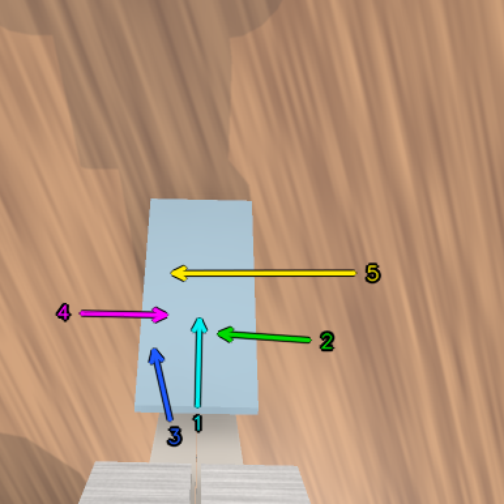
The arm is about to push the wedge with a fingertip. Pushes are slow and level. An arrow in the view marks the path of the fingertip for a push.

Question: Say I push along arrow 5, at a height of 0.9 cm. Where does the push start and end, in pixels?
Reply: From (353, 273) to (173, 273)

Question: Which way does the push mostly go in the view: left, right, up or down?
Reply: left

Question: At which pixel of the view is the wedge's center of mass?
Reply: (198, 314)

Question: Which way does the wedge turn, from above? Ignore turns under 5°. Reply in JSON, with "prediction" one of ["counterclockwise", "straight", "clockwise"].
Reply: {"prediction": "counterclockwise"}
